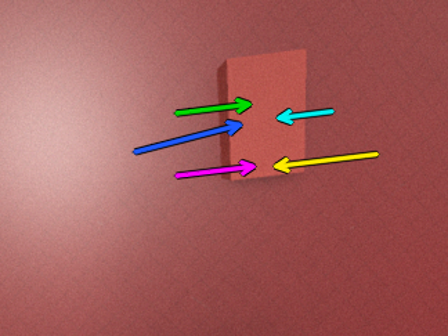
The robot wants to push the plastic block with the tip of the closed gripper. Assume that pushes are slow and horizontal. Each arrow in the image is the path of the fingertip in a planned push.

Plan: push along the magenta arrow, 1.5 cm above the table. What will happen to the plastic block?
It slides, and turns counterclockwise by about 30° (seen from above).
